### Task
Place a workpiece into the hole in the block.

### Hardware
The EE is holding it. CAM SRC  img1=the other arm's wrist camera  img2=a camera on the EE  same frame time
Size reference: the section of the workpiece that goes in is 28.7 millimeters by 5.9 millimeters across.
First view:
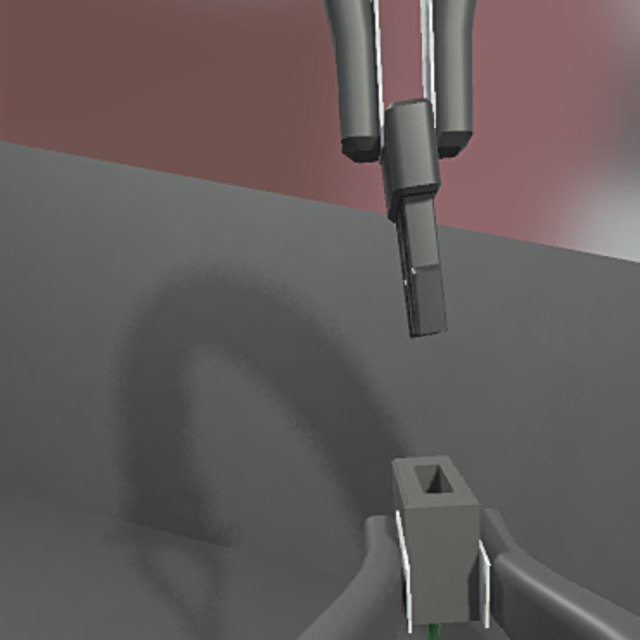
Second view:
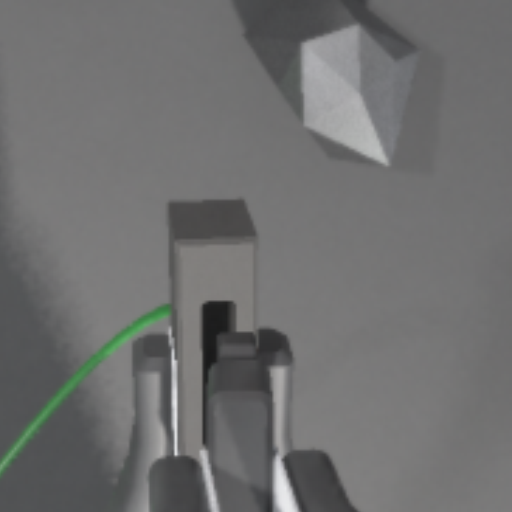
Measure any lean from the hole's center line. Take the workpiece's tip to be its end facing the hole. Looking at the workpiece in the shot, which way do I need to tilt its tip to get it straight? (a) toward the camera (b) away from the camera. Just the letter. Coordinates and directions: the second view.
a
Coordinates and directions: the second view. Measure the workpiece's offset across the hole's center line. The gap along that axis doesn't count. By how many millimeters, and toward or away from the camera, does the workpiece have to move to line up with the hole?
6.2 mm away from the camera.
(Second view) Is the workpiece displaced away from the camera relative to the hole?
No
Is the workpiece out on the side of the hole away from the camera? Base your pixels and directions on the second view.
No
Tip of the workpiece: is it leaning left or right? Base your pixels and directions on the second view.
Right.
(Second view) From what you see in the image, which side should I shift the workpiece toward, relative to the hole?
The left
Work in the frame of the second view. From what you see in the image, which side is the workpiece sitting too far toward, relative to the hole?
The right
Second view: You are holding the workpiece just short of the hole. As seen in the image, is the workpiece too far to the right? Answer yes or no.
Yes
